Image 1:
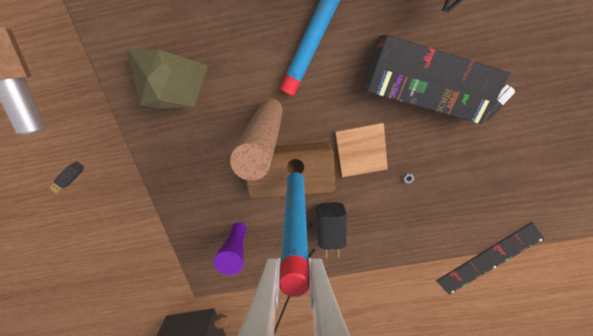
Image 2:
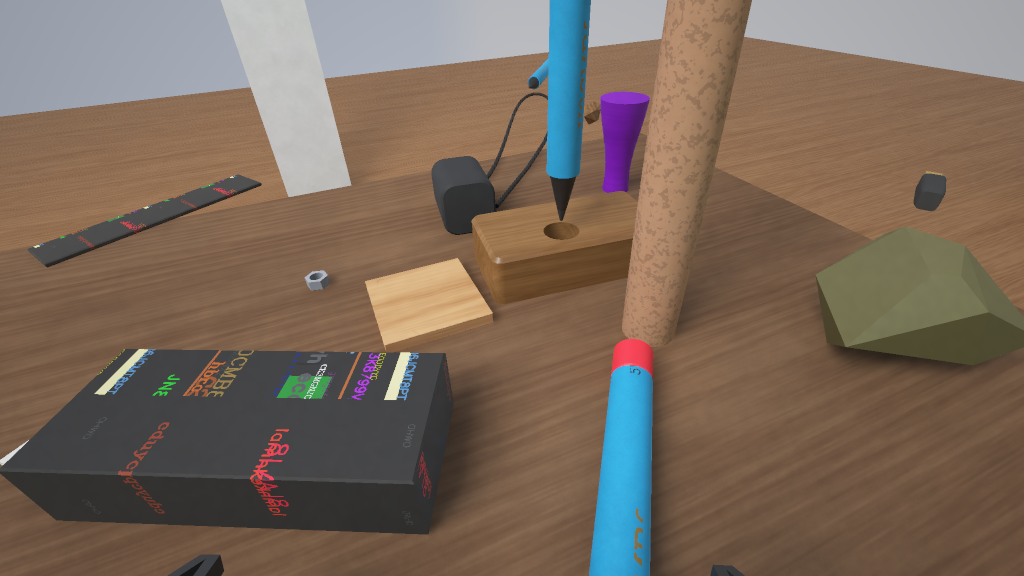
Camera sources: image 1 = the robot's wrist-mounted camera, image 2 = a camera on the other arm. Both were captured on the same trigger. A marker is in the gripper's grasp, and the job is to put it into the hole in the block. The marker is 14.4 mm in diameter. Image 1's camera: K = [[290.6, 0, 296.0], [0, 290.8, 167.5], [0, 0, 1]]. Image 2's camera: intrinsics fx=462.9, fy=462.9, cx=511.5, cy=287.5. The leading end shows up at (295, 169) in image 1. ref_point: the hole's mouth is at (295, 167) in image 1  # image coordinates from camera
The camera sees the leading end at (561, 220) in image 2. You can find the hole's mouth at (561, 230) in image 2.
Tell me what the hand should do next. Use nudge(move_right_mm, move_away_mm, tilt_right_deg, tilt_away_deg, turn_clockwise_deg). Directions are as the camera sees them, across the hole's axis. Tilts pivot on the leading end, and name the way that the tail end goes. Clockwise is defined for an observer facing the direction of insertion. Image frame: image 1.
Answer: nudge(0.0, -0.5, 0, 1, 0)
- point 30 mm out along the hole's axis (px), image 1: (295, 180)
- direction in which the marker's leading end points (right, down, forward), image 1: [0.00, -0.37, 0.93]
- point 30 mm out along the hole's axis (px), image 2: (563, 169)
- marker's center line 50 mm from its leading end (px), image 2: (565, 109)
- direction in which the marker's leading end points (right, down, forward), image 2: [0.03, 0.79, 0.61]
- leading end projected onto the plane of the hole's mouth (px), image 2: (560, 230)
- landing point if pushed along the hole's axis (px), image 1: (295, 167)

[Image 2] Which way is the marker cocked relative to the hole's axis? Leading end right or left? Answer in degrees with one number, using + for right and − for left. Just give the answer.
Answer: 0

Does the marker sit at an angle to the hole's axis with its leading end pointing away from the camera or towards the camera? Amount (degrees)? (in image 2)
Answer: away, 1°
